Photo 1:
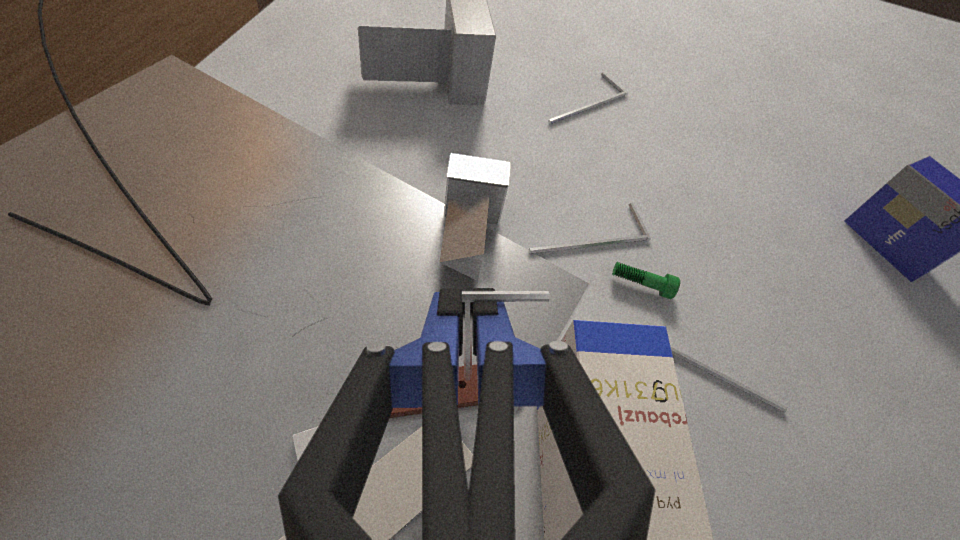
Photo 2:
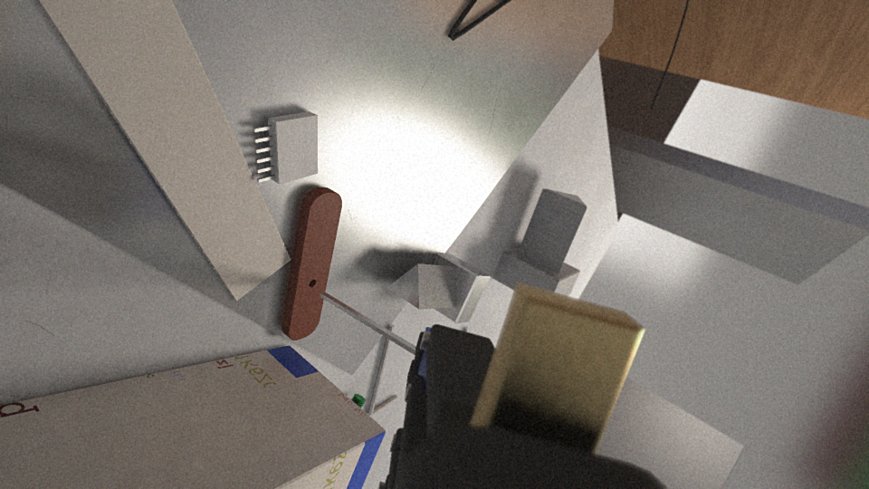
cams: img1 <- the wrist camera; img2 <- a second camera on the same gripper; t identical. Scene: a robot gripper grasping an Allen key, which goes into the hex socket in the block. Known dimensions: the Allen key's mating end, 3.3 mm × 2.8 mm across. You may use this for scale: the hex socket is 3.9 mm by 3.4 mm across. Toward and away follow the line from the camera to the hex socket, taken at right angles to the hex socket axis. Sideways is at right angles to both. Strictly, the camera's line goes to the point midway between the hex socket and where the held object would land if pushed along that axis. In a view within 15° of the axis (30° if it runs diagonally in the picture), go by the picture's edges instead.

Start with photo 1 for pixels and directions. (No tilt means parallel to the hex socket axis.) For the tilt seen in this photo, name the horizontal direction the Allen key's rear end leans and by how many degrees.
Left, 5.4°
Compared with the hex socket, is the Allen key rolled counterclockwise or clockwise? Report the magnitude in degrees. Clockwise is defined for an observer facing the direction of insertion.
Can't tell exactly from this view: probably between 17.0° clockwise and 16.0° counterclockwise. I'd look again from closer, or from another side.
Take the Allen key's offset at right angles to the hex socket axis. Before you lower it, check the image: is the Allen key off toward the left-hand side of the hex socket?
No
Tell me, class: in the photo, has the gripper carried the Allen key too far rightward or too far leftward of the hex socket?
It has carried it too far rightward.
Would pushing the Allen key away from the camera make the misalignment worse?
Yes
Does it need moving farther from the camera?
No.
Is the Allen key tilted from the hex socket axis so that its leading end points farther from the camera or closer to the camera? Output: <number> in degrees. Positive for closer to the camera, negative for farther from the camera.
-3.6
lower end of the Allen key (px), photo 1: (467, 377)
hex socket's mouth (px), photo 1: (462, 384)
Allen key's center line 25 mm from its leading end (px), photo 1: (467, 354)
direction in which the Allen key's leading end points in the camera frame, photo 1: [-0.02, 0.53, 0.85]
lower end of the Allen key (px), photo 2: (322, 294)
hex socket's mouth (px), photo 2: (312, 283)
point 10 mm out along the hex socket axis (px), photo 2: (327, 294)
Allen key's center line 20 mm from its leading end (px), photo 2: (355, 314)
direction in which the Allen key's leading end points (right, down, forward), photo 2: [-0.77, -0.33, 0.54]
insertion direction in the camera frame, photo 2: [-0.76, -0.43, 0.49]
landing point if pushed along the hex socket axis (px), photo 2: (312, 287)
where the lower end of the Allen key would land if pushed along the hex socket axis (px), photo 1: (466, 383)
